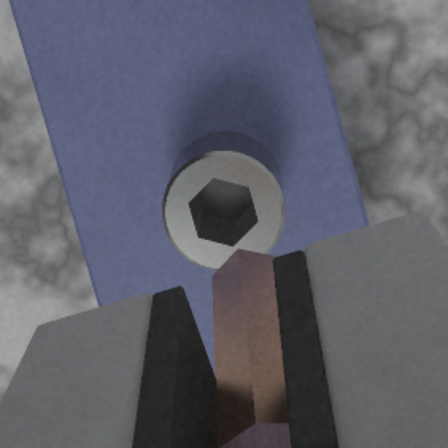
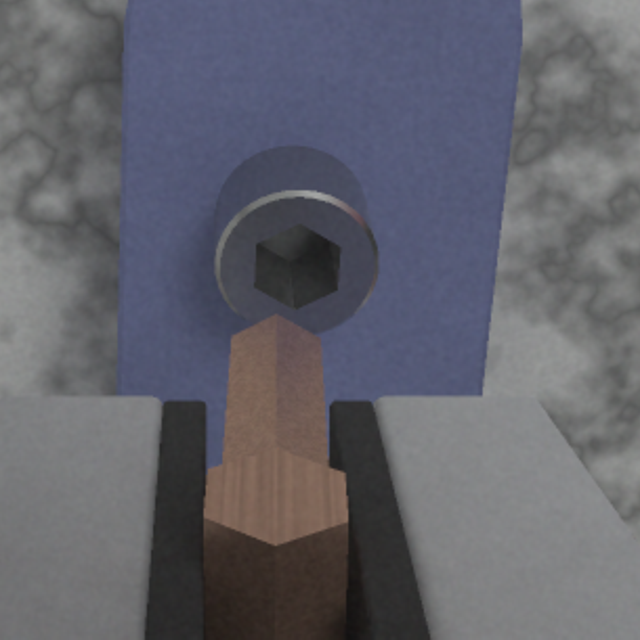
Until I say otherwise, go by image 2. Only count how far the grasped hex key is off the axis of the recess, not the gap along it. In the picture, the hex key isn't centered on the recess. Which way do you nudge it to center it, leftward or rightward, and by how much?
Rightward, 2 mm
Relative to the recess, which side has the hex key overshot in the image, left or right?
Left
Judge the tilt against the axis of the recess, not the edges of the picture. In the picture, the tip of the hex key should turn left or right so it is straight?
left
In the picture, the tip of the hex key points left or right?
right
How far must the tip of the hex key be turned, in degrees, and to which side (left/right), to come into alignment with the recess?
2 degrees, left
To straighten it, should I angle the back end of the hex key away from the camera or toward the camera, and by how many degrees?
Away from the camera, 3 degrees
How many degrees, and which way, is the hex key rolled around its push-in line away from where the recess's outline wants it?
2° counterclockwise.
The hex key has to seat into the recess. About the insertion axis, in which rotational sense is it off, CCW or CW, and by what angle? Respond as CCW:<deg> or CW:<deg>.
CCW:2
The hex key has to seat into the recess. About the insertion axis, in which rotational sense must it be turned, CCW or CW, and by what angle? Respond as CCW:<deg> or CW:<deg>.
CW:2
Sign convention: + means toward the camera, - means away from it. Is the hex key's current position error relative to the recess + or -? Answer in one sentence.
The error is +.
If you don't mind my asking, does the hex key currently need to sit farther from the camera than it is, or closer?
farther
